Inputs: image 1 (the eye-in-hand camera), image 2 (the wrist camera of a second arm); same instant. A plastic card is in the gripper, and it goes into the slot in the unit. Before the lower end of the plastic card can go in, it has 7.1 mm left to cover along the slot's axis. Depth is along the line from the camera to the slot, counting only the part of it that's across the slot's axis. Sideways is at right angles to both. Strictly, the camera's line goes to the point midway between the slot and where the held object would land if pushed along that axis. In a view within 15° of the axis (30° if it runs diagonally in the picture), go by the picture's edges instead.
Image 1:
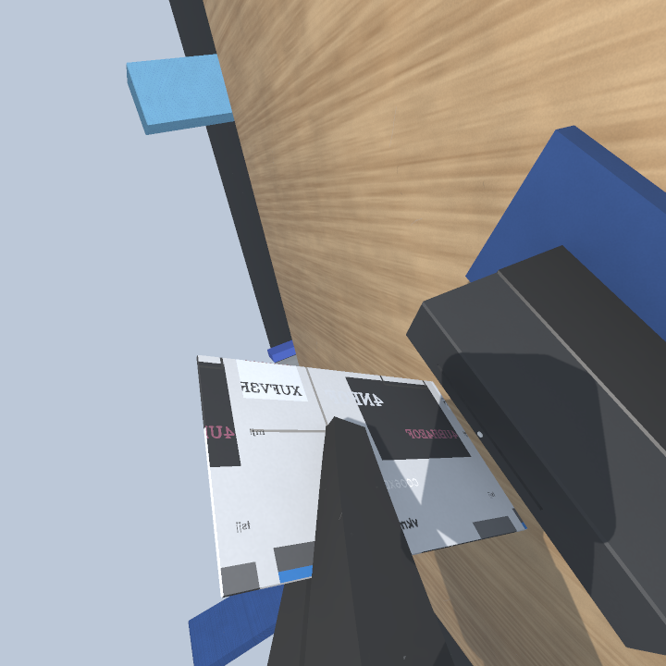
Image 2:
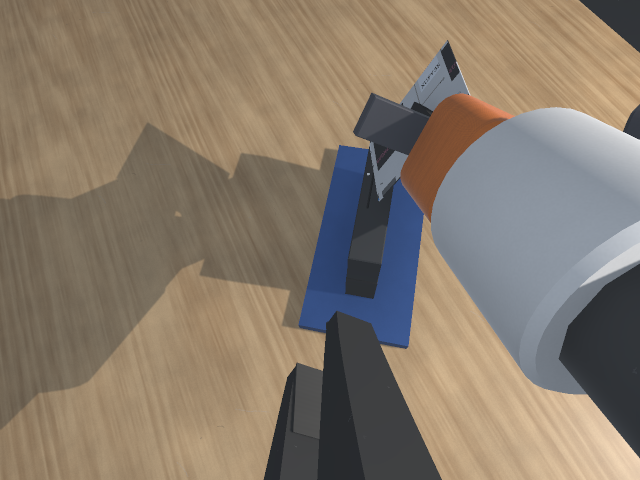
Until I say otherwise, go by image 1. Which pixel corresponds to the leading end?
(472, 445)

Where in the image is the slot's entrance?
(485, 430)

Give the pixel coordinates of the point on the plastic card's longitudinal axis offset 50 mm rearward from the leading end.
(347, 446)

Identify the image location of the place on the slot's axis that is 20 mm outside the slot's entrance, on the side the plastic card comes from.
(438, 457)

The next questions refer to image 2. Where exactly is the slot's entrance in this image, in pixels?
(373, 175)

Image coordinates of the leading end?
(373, 171)

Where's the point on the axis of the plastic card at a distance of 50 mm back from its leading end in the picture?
(418, 117)

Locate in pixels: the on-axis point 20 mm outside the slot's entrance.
(375, 158)

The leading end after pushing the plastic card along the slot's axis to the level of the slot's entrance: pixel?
(373, 177)

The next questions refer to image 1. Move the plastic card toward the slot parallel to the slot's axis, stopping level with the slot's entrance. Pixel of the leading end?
(488, 435)

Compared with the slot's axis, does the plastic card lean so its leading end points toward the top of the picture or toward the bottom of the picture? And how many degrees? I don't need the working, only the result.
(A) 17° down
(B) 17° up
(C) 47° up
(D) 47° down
A

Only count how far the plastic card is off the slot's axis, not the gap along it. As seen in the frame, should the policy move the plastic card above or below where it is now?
Above

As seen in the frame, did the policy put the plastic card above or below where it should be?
Below

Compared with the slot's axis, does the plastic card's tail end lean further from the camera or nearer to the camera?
nearer

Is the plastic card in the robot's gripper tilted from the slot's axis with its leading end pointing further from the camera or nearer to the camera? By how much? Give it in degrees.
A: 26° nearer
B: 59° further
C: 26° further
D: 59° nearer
C

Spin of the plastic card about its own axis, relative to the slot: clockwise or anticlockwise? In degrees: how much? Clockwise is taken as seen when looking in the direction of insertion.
anticlockwise, 12°

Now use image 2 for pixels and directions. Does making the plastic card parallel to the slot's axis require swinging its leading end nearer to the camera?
no

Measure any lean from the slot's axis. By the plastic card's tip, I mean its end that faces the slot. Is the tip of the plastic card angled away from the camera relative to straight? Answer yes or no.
no
